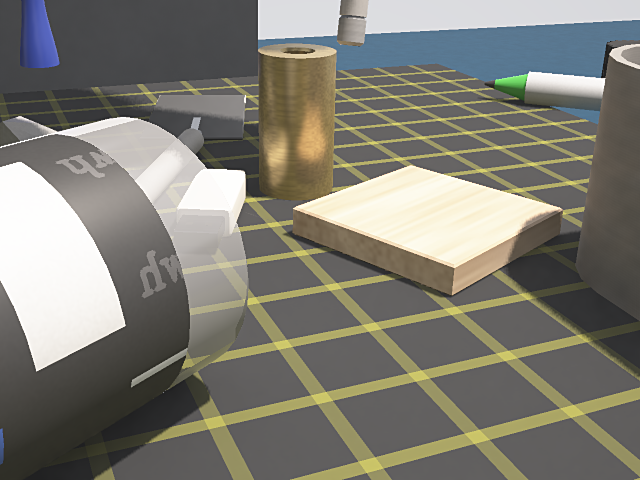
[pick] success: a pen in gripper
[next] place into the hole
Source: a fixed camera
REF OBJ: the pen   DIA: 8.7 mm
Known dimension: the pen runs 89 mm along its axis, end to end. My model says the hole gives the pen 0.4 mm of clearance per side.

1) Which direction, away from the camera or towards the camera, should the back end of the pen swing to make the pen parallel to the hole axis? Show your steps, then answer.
Leading end at (349, 45)
10 mm back along its center line: (353, 12)
If it were straight, that would be at (351, 12)
The difference has a component of 0.9 px away from the camera
At about 0.47 px/mm, that's 0.9 / 0.47 = 1.9 mm
Its back end leans asin(1.9 / 10) = 11° that way, so its leading end points towards the camera
Final answer: Towards
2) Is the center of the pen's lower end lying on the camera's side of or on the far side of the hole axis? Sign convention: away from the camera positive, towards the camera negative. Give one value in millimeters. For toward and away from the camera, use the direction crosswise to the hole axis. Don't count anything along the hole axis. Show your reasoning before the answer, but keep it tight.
Leading end at (349, 45), hole at (297, 50)
Gap along the axis ≈ 0.8 mm
Pushed straight in, it lands at (349, 47)
Its miss has a component of 3.8 px away from the camera
Scale that way ≈ 0.6 px/mm
Offset = 3.8 / 0.6 = 6.3 mm
Final answer: 6.3
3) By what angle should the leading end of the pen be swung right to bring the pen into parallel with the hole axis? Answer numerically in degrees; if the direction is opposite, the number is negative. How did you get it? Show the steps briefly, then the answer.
Leading end at (349, 45)
10 mm back along its center line: (353, 12)
If it were straight, that would be at (351, 12)
The difference has a component of 2.6 px right
At about 3.22 px/mm, that's 2.6 / 3.22 = 0.8 mm
Its back end leans asin(0.8 / 10) = 5° that way, so its leading end points left
Final answer: 5
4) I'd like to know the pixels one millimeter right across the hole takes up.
3.3
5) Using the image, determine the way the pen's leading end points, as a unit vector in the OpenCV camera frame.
[-0.10, 0.97, 0.21]
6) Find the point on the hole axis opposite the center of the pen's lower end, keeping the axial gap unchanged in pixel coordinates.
(297, 47)
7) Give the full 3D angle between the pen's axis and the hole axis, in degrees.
12°
